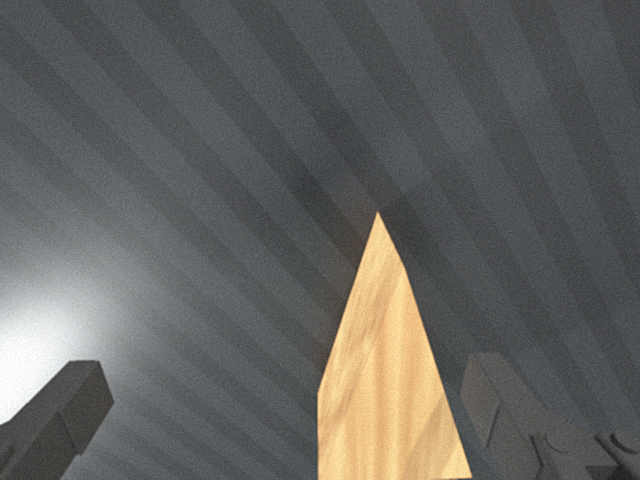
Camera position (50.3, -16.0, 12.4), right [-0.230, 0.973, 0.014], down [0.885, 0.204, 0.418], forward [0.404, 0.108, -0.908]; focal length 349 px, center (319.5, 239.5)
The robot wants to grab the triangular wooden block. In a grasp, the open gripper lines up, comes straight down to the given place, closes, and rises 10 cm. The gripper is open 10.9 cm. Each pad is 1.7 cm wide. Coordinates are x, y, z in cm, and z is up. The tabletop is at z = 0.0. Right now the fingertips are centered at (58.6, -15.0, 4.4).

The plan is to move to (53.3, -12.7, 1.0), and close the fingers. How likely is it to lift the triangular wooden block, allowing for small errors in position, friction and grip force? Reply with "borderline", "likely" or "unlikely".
borderline

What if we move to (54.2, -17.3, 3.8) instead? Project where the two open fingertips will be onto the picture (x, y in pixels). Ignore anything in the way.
(28, 230) and (441, 223)

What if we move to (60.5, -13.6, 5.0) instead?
(146, 445) and (490, 438)

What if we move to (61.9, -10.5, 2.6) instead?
(249, 423) and (517, 417)

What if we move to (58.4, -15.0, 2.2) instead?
(140, 328) and (443, 323)

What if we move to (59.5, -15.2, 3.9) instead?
(111, 386) and (442, 380)

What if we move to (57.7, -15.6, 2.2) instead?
(125, 310) and (435, 304)
